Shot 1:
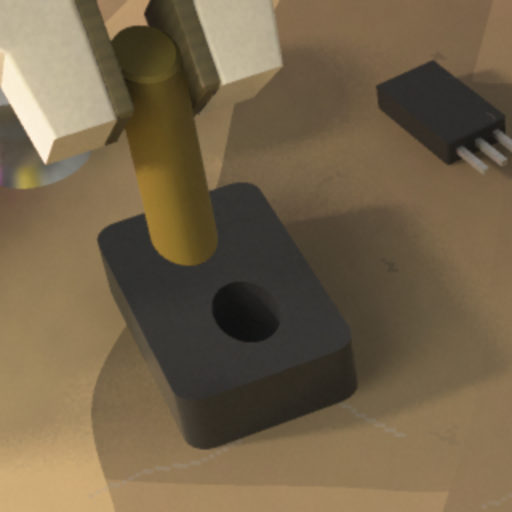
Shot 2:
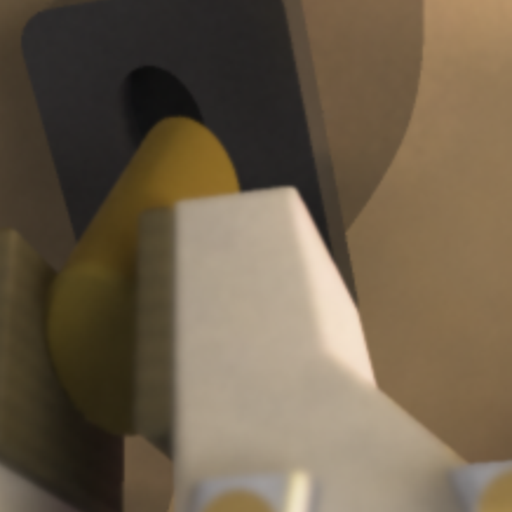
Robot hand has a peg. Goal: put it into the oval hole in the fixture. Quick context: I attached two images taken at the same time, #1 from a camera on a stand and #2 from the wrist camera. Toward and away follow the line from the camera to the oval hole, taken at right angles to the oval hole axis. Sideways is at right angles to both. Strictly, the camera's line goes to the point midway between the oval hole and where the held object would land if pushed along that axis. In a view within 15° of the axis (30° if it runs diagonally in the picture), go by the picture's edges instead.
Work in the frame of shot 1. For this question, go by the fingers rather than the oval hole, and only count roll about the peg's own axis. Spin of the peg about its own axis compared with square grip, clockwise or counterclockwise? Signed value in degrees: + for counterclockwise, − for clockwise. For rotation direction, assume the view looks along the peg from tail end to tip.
0

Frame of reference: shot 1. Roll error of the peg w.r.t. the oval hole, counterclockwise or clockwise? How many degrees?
0°

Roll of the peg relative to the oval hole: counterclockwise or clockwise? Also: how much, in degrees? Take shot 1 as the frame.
0°

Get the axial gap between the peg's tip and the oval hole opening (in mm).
15.8 mm

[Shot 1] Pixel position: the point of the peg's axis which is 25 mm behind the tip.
(149, 79)

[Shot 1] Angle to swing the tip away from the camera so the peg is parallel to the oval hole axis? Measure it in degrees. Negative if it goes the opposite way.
0

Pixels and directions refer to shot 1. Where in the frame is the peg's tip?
(184, 238)

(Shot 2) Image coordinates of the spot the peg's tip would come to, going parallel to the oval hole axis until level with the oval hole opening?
(223, 124)

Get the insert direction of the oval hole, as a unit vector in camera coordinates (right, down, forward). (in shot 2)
[0.18, -0.45, 0.87]

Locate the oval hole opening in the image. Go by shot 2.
(160, 133)

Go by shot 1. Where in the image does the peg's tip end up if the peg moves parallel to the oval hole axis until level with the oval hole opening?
(203, 326)

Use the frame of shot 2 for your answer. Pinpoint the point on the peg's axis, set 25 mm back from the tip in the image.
(120, 326)

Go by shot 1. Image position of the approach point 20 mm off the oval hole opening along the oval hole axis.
(224, 198)

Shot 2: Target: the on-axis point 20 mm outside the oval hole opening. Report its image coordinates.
(109, 216)

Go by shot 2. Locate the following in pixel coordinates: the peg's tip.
(191, 187)

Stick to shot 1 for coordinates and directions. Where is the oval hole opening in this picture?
(245, 311)

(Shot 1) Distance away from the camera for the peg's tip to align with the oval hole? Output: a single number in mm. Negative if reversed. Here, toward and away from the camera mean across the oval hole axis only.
1.3

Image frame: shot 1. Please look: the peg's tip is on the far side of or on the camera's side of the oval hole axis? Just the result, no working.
Camera's side

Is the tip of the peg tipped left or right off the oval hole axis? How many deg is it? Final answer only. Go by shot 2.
0°

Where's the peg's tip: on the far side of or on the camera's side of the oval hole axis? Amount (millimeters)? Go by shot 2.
Camera's side, 4.1 mm

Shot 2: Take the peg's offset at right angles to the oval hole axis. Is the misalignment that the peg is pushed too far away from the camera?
No

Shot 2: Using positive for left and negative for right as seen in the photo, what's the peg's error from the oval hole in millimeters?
-4.8 mm

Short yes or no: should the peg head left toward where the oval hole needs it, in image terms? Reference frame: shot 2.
Yes
